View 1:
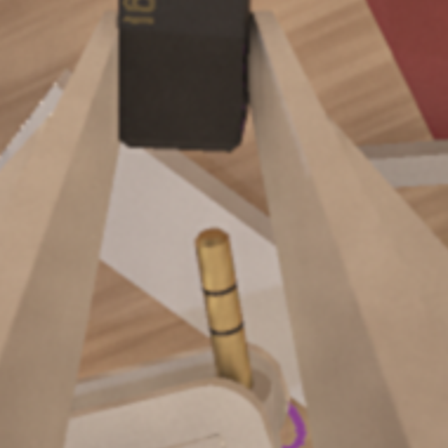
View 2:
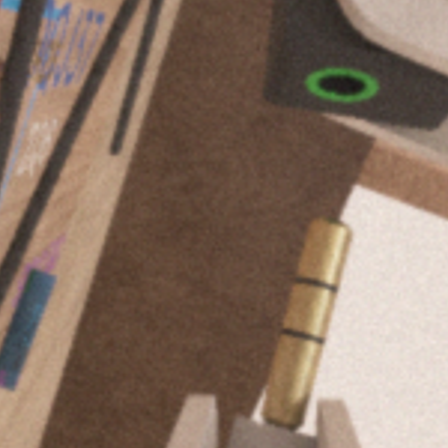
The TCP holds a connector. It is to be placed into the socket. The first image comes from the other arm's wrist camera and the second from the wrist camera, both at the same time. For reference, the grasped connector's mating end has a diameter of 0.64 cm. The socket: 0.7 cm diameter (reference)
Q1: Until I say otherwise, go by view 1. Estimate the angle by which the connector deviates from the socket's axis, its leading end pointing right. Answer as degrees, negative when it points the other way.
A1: -10

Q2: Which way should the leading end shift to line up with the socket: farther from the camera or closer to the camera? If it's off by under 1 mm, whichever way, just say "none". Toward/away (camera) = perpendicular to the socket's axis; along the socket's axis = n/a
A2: farther

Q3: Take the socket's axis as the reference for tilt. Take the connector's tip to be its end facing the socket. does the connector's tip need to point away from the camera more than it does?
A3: yes

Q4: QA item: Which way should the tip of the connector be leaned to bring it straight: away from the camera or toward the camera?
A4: The tip should be leaned 7° away from the camera.
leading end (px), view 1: x=210, y=233
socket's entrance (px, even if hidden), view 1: x=178, y=127
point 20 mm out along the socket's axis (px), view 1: x=176, y=239
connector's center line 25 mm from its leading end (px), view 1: x=232, y=364
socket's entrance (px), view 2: x=341, y=85
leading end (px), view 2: x=333, y=221
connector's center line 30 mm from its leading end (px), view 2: x=279, y=427
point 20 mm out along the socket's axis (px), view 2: x=329, y=219
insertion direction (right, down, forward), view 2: [0.10, -0.96, 0.24]
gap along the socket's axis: 18.0 mm
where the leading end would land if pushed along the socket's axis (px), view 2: x=344, y=105
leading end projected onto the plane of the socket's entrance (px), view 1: x=212, y=131
